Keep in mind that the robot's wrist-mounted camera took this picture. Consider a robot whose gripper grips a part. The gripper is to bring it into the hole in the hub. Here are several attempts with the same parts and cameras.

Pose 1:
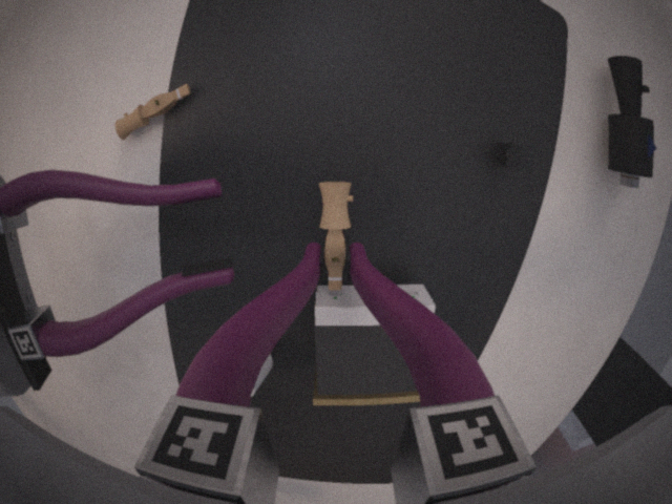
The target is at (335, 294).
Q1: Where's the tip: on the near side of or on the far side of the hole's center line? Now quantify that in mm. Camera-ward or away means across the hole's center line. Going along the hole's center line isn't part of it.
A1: 0.0 mm
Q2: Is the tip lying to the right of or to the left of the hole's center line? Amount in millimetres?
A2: 0.0 mm
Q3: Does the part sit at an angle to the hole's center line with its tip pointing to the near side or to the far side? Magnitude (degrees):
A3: 0.0 deg

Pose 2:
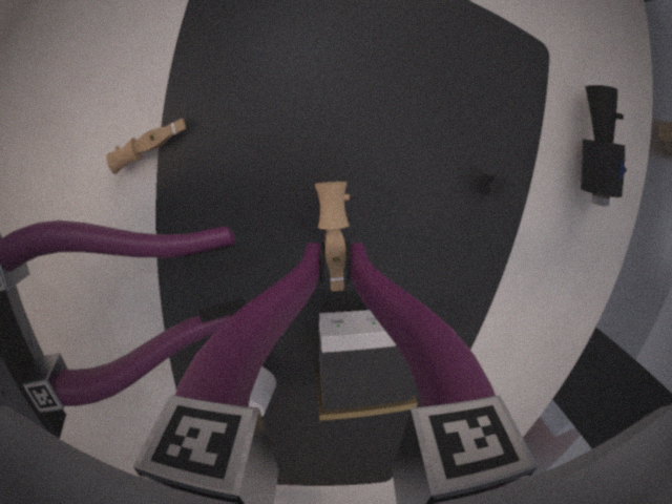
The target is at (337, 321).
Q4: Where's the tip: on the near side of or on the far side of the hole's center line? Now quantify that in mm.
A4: 4.6 mm to the near side
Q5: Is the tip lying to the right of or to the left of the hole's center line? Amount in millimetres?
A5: 0.1 mm right
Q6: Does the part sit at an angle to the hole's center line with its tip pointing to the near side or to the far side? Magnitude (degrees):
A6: 1.0 deg to the near side

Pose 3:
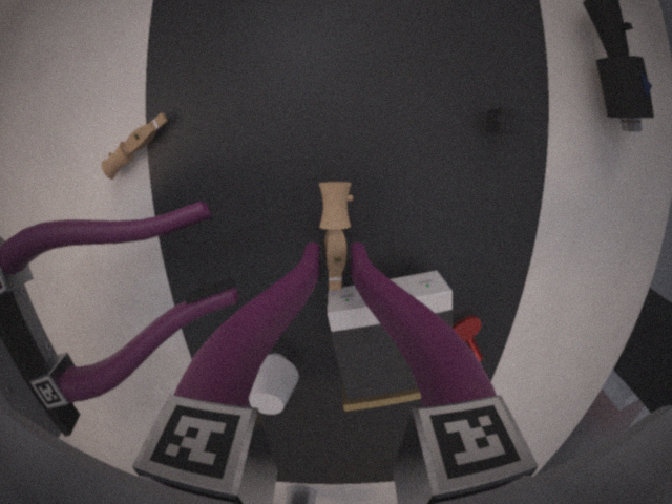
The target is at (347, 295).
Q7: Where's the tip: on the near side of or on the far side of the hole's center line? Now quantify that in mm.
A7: 5.4 mm to the far side
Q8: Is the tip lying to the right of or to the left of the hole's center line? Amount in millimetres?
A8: 5.1 mm left

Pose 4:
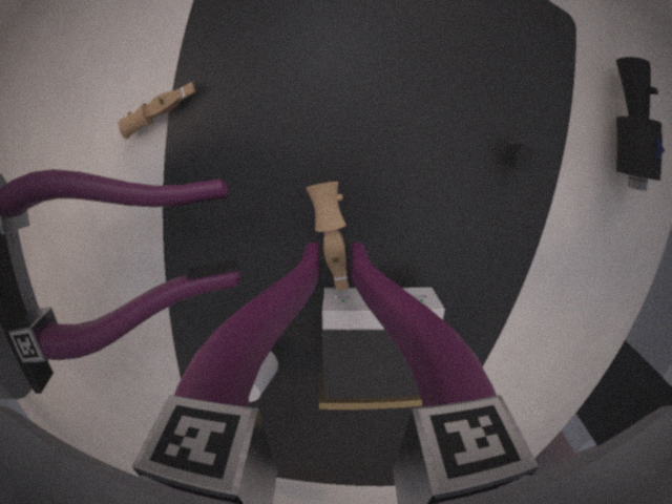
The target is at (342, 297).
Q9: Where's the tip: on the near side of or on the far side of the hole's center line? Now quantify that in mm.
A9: 3.4 mm to the far side
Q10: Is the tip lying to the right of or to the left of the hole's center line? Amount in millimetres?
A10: 0.2 mm left
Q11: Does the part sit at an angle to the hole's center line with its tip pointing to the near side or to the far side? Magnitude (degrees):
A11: 1.6 deg to the far side

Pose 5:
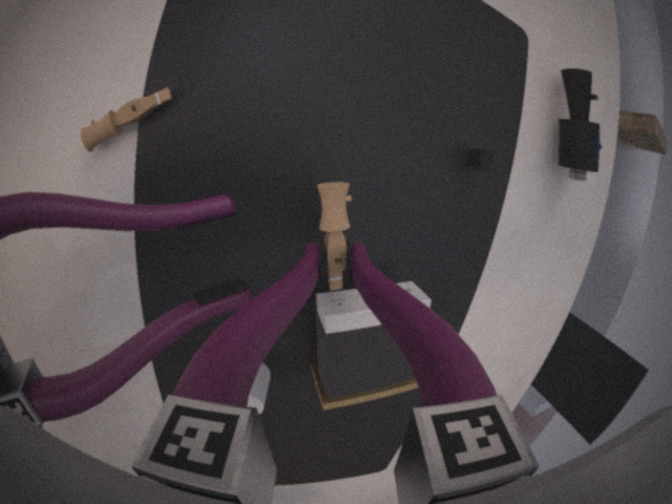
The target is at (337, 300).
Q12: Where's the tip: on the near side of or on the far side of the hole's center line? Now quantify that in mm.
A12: 1.1 mm to the near side
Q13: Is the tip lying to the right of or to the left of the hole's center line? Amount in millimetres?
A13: 1.0 mm left
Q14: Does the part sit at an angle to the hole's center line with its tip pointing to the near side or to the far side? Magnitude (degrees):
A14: 3.1 deg to the far side

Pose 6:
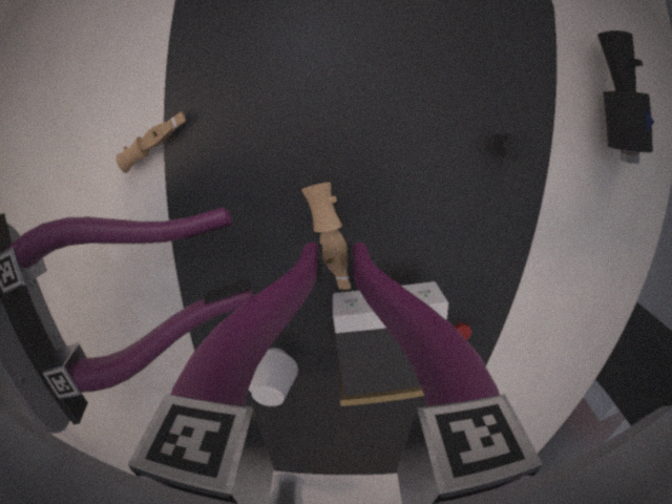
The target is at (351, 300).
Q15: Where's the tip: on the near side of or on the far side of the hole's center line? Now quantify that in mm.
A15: 2.7 mm to the near side
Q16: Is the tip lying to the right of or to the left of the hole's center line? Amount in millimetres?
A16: 2.6 mm left
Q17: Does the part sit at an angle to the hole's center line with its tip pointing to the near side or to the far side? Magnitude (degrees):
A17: 0.1 deg to the far side

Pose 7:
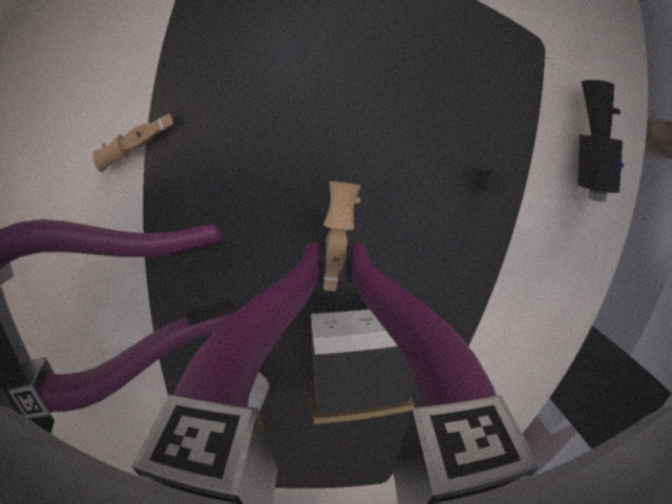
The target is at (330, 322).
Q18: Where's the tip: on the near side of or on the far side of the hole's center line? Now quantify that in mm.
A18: 0.0 mm
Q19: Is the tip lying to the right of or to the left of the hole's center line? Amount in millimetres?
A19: 0.2 mm left
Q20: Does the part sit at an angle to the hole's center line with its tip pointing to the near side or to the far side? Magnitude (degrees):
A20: 1.2 deg to the near side

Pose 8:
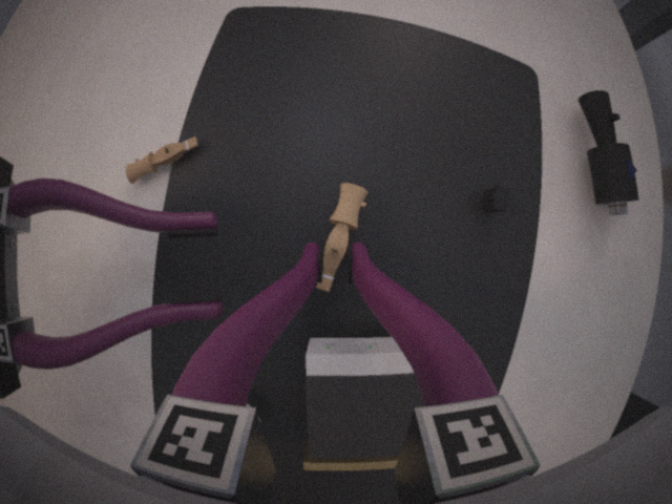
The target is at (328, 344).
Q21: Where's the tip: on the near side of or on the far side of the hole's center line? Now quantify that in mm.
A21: 1.7 mm to the far side
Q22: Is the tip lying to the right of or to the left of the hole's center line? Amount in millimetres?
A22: 2.5 mm left
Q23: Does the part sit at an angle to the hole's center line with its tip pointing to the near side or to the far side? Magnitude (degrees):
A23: 11.3 deg to the near side
